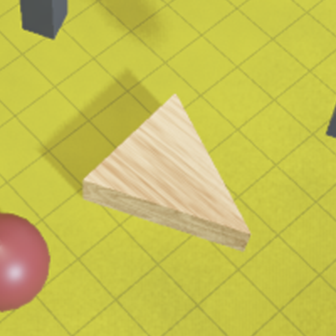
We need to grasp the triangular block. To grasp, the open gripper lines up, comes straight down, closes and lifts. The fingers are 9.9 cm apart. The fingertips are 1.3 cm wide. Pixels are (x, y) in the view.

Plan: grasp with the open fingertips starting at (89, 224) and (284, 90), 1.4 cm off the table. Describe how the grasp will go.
It's held firmly, and lifts cleanly.
